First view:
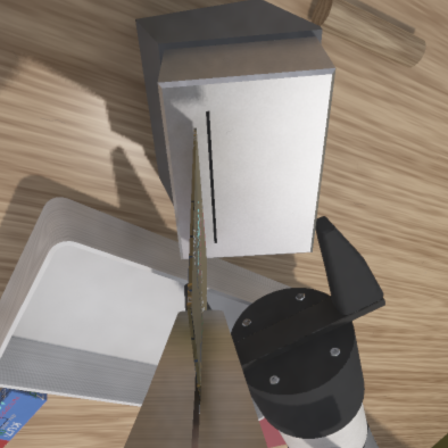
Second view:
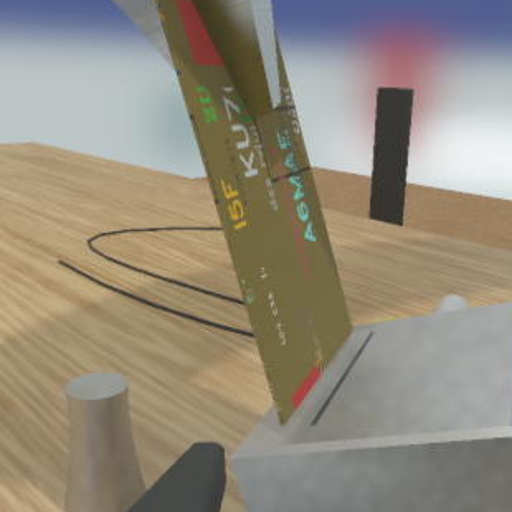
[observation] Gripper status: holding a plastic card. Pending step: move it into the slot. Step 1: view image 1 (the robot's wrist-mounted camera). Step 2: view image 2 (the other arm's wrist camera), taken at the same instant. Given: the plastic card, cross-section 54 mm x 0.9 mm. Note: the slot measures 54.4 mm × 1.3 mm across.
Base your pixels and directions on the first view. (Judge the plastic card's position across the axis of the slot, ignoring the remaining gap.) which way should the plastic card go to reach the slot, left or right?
right

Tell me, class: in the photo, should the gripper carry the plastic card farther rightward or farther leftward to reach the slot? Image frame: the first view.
It should carry it farther rightward.

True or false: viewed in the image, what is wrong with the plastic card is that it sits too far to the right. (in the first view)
False

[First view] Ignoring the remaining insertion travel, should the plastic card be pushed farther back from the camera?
No.

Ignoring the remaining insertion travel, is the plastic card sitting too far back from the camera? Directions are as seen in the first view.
Yes.
